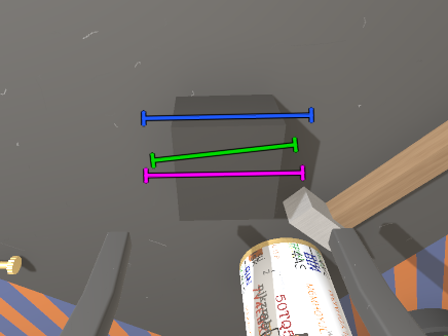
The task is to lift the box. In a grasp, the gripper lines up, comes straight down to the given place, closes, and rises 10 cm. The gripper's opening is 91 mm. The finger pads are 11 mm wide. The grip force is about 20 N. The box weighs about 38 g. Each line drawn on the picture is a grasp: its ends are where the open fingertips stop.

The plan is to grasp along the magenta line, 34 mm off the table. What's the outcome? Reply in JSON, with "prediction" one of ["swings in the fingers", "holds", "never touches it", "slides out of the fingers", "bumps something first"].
{"prediction": "holds"}
